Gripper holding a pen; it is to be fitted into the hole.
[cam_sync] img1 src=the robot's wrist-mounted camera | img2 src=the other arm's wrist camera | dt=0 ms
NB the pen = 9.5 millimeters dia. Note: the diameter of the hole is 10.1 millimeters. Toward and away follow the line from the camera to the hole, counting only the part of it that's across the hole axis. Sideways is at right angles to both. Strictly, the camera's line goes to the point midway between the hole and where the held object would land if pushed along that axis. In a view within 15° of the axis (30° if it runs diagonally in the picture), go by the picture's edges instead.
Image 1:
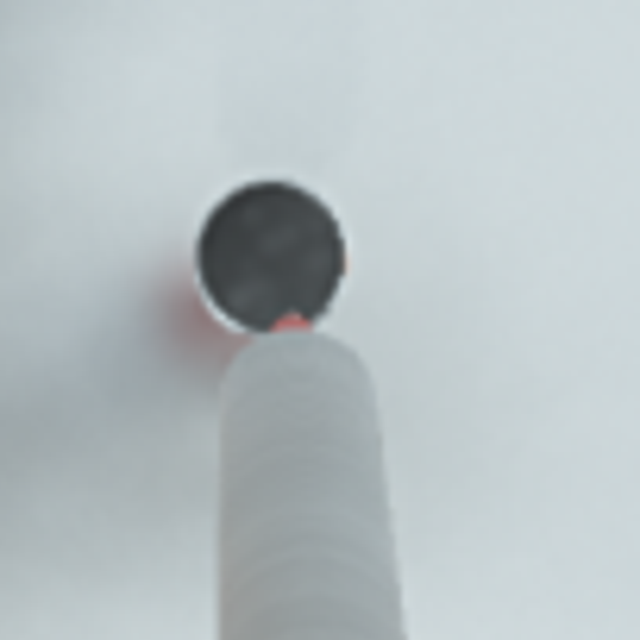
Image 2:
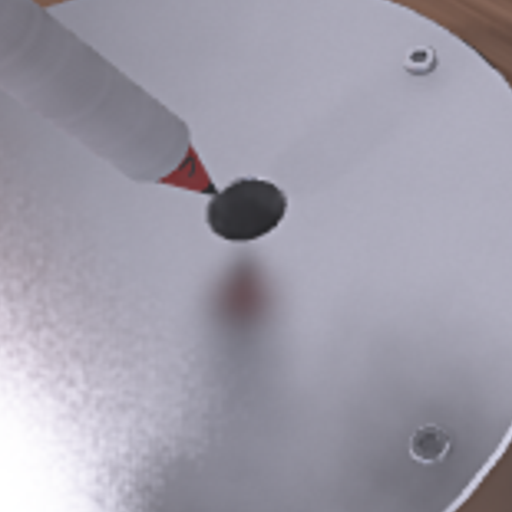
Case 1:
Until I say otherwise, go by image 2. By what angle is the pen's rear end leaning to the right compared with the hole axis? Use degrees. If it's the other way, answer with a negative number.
-17
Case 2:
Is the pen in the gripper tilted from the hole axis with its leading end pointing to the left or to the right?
Right
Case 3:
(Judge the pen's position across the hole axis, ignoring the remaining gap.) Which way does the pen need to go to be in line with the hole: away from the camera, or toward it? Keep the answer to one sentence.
It needs to go away from the camera.
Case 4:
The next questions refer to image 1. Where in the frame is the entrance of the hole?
x=272, y=258
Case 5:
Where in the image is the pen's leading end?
x=292, y=318
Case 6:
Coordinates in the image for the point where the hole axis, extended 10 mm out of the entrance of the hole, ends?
x=297, y=278
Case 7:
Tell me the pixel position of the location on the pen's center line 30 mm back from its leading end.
x=306, y=546
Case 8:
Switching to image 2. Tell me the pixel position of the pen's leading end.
x=214, y=192
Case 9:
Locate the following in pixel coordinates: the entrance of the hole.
x=246, y=208
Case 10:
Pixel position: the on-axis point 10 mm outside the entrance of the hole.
x=225, y=167
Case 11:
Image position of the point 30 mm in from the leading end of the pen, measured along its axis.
x=58, y=76
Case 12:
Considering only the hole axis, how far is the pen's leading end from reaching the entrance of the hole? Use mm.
7.4 mm
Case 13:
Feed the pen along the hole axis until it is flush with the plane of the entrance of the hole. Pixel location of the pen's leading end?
x=230, y=222
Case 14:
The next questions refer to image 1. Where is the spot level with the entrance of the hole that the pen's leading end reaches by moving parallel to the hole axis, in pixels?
x=274, y=301
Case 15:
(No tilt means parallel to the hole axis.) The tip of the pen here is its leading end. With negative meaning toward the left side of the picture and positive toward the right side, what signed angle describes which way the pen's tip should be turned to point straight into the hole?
-8°
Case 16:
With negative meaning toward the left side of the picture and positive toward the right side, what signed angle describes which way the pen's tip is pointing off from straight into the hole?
+8°
